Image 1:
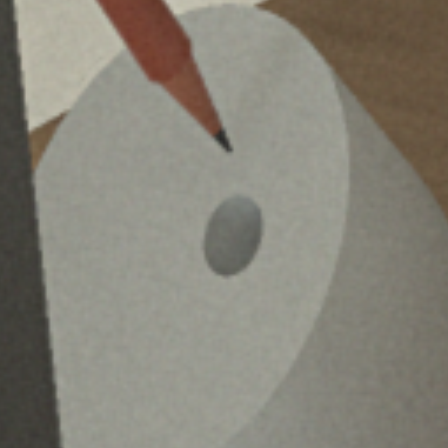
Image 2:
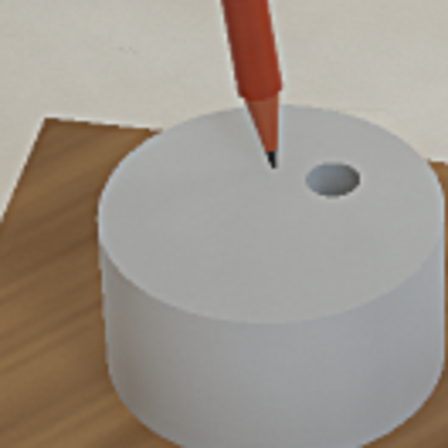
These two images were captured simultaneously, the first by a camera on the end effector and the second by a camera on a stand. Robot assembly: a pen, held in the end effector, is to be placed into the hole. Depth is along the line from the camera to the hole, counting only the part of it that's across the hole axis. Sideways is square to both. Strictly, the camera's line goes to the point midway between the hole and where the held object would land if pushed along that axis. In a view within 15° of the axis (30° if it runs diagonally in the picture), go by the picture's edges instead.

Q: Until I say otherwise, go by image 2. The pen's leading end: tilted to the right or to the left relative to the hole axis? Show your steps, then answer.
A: Leading end at (274, 167)
30 mm back along its center line: (247, 18)
If it were straight, that would be at (269, 24)
The difference has a component of 21.5 px to the left
At about 6.13 px/mm, that's 21.5 / 6.13 = 3.5 mm
Its rear end leans asin(3.5 / 30) = 7° that way, so its leading end points to the right
So: Right

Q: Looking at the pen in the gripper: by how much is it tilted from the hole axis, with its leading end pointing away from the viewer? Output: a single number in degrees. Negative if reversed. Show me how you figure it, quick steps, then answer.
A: Leading end at (274, 167)
30 mm back along its center line: (247, 18)
If it were straight, that would be at (269, 24)
The difference has a component of 8.9 px away from the viewer
At about 3.62 px/mm, that's 8.9 / 3.62 = 2.5 mm
Its rear end leans asin(2.5 / 30) = 5° that way, so its leading end points toward the viewer
So: -5

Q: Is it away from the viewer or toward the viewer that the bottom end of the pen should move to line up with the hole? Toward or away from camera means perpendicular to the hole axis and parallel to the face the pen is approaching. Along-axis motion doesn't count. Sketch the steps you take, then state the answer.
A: Image 2: leading end at (274, 167), hole at (333, 179)
Image 1: leading end at (229, 150), hole at (232, 234)
Let g be the gap along the axis, d the offset away from image 2's camera, and s the offset to the right in image 2
s ≈ -9.8 mm
In image 2 it looks 2.3 mm out along the axis: 0.78 g + 0.63 d + 0.01 s = 2.3
In image 1 it looks 6.8 mm across the axis (right is positive): 0.93 d - 0.36 s = 6.8
Solving: g = 0.2 mm, d = 3.5 mm
So: Toward

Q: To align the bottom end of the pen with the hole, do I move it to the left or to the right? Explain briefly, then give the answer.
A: Leading end at (274, 167), hole at (333, 179)
Gap along the axis ≈ 0.2 mm
Pushed straight in, it lands at (274, 168)
Its miss has a component of 58.6 px to the left
Scale that way ≈ 5.98 px/mm
Offset = 58.6 / 5.98 = 9.8 mm
So: Right
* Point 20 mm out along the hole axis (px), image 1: (143, 133)
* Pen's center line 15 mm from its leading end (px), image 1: (172, 64)
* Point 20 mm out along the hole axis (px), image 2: (331, 85)
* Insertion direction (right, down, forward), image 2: [0.00, 0.80, 0.61]
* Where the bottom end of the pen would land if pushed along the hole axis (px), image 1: (230, 151)
